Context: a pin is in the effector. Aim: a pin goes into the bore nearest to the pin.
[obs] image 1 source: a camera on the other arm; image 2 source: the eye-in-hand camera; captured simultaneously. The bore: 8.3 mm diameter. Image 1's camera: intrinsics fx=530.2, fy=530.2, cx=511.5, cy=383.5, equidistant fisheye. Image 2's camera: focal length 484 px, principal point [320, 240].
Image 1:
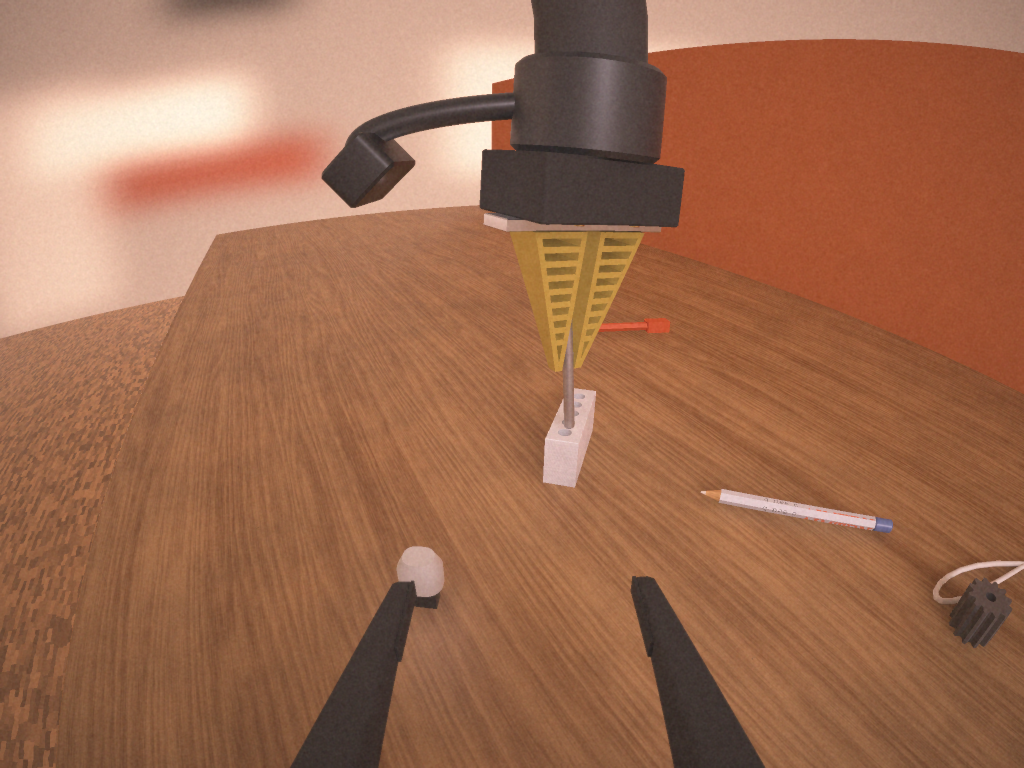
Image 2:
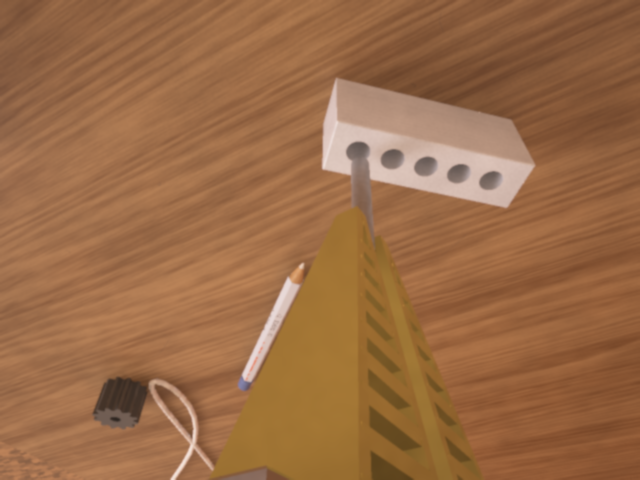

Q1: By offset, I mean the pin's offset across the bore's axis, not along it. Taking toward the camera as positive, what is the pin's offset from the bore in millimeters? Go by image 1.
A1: -0.8 mm
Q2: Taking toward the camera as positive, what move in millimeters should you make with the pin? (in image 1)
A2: 0.8 mm
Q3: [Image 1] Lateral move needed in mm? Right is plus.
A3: -2.4 mm
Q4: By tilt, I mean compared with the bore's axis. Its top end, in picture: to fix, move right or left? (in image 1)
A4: right
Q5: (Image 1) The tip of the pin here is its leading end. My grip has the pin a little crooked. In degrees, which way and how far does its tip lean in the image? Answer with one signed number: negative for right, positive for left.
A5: -4.3°
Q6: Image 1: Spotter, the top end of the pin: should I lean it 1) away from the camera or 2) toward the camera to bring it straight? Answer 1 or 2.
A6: 1
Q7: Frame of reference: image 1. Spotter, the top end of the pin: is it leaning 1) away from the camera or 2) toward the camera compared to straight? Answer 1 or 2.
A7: 2
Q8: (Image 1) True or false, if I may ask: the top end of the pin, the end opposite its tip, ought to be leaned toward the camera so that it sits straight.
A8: False
